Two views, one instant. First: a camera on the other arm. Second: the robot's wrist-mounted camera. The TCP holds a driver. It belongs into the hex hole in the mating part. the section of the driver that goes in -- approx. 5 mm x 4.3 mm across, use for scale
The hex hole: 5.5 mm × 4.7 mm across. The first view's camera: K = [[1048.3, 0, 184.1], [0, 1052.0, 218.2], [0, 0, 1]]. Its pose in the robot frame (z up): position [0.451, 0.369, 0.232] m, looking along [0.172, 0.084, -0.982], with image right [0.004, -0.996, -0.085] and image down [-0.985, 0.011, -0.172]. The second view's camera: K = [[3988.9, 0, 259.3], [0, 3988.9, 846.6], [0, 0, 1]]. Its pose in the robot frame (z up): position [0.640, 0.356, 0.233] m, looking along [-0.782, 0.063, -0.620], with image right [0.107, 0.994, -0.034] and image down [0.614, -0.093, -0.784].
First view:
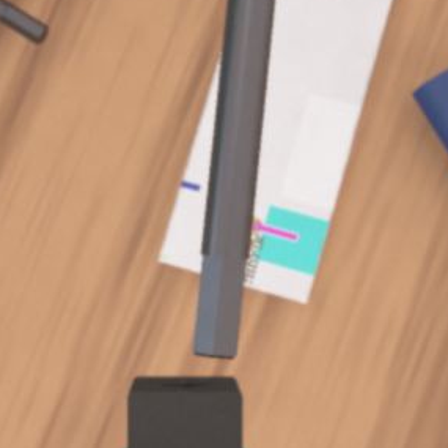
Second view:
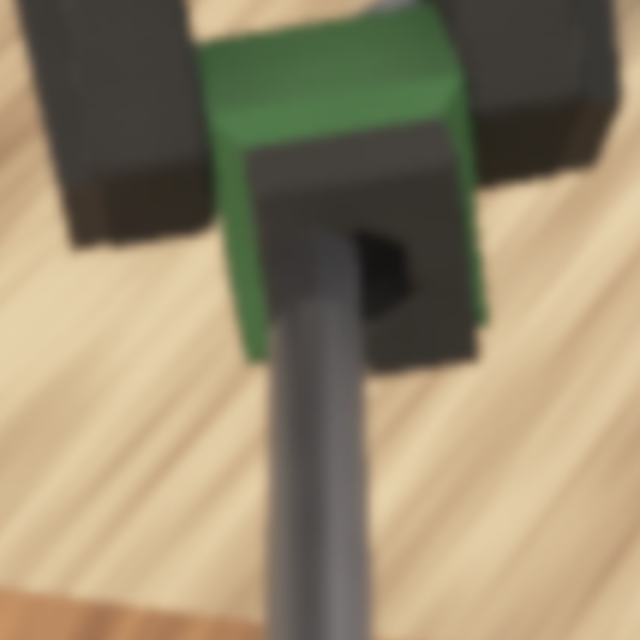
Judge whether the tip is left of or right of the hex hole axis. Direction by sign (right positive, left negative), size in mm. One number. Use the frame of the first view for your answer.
3.0

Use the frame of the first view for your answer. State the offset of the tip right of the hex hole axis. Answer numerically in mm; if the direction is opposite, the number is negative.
3.0
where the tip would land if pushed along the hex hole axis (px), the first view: [214, 387]

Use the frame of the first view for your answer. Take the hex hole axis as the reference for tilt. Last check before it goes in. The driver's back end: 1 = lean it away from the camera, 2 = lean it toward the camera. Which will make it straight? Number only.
2

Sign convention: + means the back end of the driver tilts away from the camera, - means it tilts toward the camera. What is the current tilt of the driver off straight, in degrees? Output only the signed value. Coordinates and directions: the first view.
+2
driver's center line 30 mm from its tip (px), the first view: [245, 61]
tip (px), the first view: [214, 356]
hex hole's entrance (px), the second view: [370, 279]
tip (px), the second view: [316, 265]
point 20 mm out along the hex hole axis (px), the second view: [415, 424]

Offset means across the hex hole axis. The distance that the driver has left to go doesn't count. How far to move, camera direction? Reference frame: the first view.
2.4 mm away from the camera.

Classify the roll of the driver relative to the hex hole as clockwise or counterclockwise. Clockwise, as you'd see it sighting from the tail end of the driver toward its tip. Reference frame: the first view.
clockwise
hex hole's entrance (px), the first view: [185, 383]
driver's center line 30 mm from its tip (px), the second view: [318, 524]

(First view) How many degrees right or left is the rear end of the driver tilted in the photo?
6° right.

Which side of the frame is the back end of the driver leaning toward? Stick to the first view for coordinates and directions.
Right
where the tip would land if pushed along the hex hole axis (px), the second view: [310, 245]

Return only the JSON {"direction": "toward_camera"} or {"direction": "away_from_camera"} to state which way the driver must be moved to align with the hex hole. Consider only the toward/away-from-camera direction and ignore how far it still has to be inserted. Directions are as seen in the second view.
{"direction": "away_from_camera"}

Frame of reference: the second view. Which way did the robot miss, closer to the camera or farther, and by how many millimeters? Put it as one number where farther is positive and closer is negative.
-2.9 mm

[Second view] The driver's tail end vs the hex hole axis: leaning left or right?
left

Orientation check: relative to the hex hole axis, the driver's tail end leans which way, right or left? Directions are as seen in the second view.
left

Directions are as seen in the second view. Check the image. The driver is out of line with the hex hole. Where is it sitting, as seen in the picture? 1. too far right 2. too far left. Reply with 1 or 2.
2

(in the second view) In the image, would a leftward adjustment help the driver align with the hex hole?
No
